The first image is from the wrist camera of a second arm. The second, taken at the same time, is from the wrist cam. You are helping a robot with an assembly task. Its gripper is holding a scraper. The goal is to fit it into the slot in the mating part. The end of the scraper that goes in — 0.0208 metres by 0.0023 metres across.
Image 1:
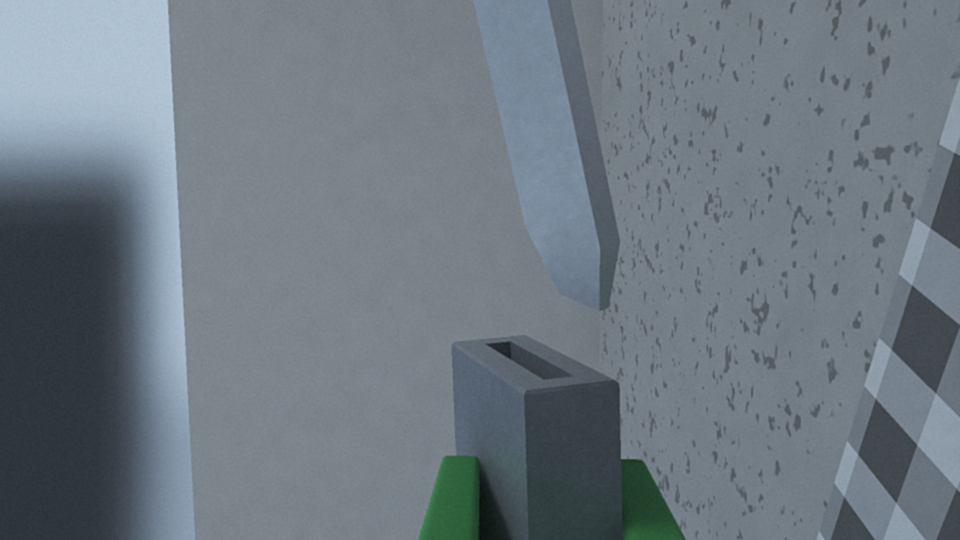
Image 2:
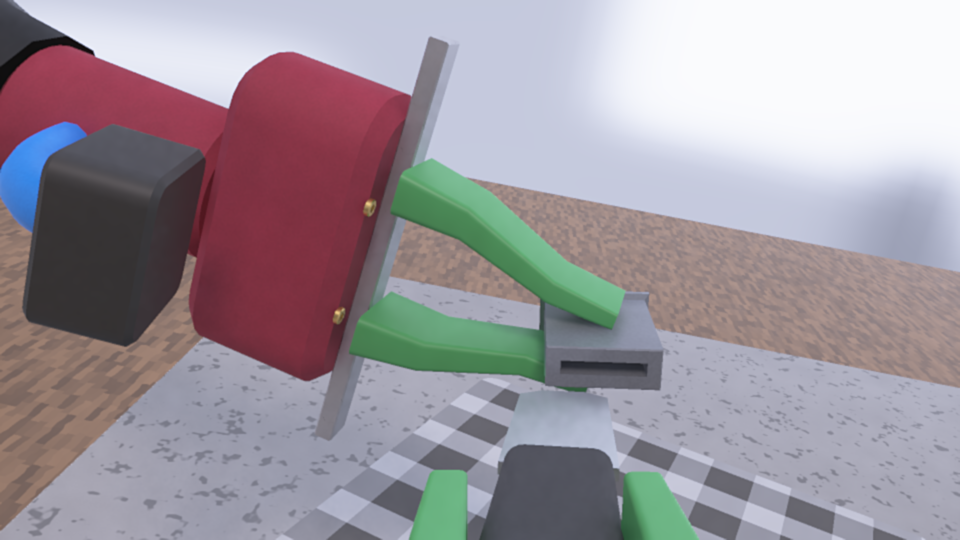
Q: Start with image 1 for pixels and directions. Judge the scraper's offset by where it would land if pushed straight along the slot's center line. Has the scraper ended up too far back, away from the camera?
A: No
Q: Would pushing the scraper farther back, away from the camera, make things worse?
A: No
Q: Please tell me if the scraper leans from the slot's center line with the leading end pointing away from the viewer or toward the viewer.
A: away
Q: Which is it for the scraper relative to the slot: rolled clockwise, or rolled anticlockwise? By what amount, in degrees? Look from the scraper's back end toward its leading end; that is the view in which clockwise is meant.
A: 0°
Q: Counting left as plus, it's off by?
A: -7.1 mm
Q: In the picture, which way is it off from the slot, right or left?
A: right
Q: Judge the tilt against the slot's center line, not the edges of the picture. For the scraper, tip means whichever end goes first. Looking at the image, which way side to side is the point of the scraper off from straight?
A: Right
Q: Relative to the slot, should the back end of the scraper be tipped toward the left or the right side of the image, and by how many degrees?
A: Toward the right side, 11 degrees
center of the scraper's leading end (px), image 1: (582, 300)
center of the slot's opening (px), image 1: (525, 358)
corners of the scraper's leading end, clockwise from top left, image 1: (559, 293), (568, 290), (608, 308), (599, 311)
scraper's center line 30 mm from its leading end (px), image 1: (524, 35)
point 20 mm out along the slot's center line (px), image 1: (520, 199)
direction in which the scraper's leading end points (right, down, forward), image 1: [0.23, 0.95, 0.22]
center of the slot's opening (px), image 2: (603, 368)
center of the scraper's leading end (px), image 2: (563, 393)
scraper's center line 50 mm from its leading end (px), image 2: (559, 446)
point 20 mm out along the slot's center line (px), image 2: (610, 402)
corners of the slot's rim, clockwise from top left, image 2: (560, 360), (647, 363), (646, 377), (560, 373)
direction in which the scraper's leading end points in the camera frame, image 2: [0.11, -0.06, 0.99]
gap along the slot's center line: 8.5 mm
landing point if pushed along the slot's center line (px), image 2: (563, 379)
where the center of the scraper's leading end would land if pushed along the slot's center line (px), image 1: (584, 373)
